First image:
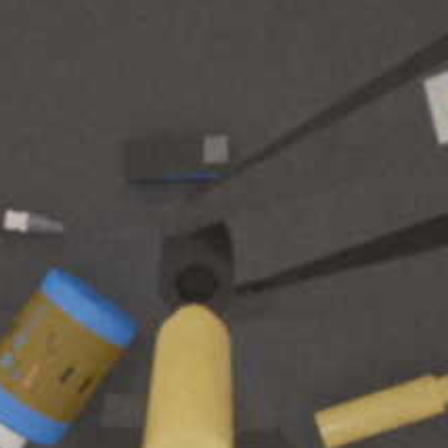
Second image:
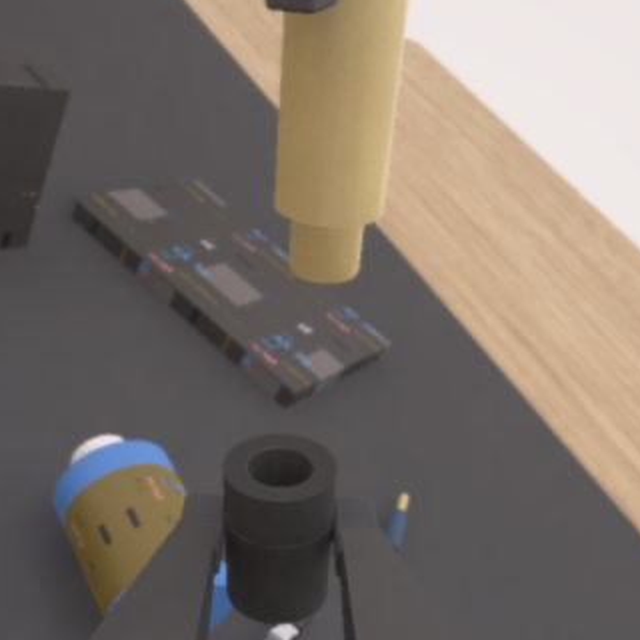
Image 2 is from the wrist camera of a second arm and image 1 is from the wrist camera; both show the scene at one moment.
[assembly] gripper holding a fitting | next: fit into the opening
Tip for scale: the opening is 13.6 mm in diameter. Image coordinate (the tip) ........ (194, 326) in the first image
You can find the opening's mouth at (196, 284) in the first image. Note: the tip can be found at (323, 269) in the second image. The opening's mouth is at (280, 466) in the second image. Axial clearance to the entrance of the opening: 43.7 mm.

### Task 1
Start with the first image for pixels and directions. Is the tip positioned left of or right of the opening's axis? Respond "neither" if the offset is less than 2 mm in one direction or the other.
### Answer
neither
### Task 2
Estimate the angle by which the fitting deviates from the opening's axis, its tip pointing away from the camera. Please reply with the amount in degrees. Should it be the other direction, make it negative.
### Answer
1.4
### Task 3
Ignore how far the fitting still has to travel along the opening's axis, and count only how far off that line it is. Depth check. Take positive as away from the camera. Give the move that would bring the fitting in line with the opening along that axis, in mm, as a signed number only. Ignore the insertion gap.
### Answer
+6.9
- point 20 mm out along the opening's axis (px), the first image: (196, 312)
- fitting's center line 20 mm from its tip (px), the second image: (333, 147)
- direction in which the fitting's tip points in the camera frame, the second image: [-0.05, 0.78, 0.62]
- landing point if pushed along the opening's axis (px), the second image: (312, 473)
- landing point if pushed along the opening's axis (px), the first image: (195, 263)
